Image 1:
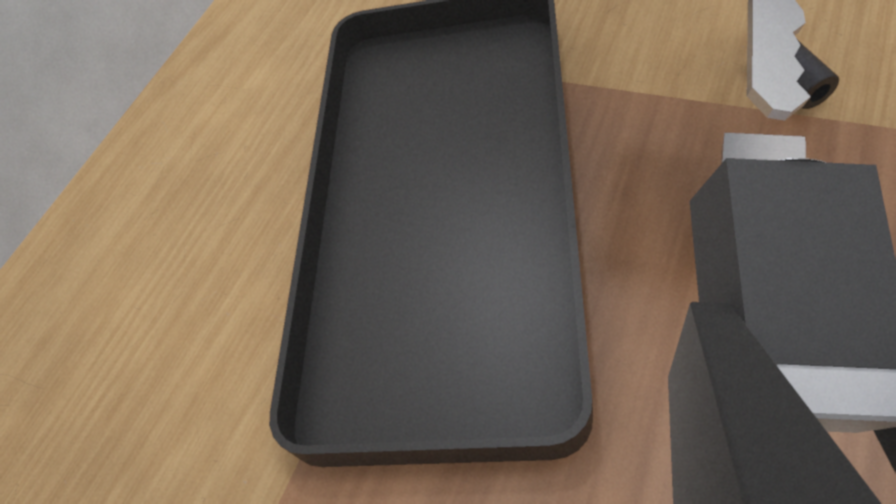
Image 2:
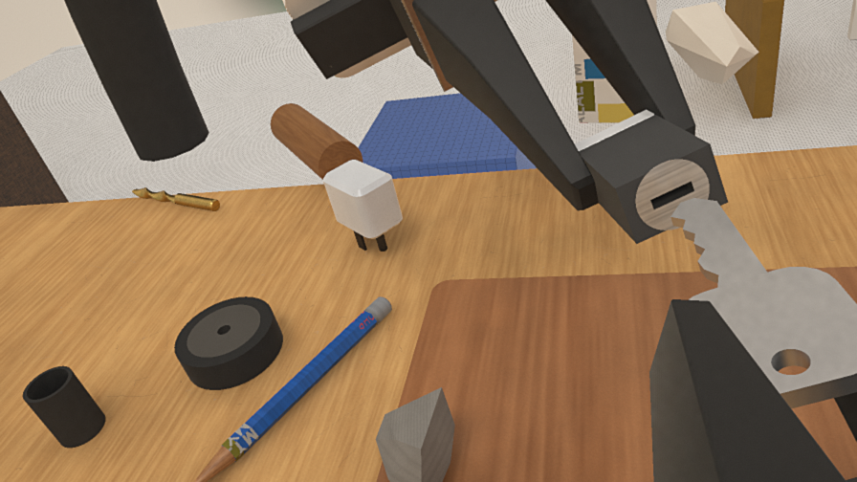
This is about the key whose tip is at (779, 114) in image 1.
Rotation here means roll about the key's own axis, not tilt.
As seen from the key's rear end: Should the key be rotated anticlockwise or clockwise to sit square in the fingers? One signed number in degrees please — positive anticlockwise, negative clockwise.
-27
